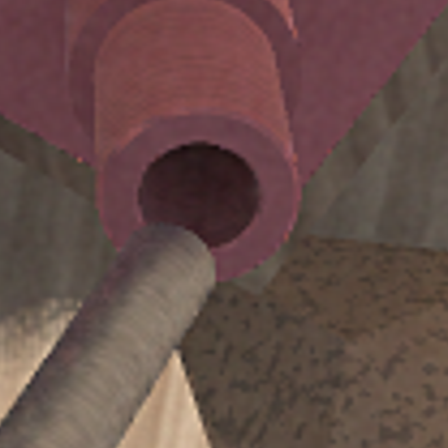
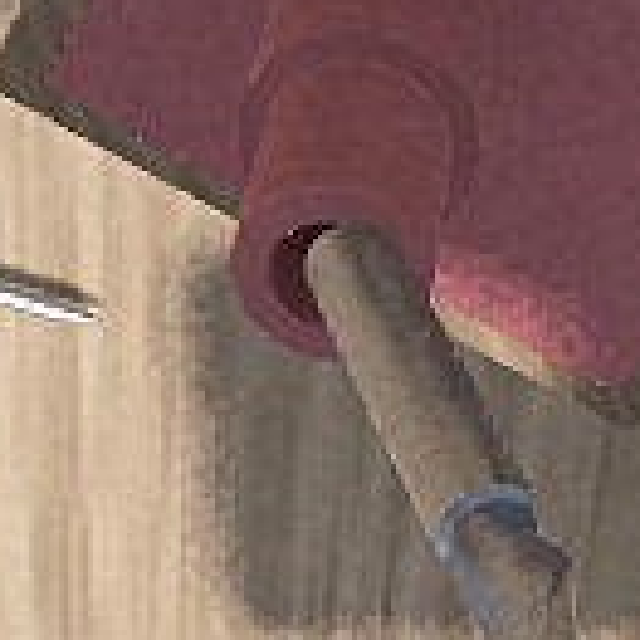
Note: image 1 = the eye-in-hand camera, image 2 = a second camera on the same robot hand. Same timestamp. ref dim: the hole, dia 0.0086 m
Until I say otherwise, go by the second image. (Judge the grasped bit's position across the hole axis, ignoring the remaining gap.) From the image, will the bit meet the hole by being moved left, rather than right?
Yes

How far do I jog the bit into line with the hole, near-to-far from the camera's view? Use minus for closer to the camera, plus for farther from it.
+4 mm

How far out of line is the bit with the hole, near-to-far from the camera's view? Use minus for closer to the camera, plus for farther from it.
-4 mm

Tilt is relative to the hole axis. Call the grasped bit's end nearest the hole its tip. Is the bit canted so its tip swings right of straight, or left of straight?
Left
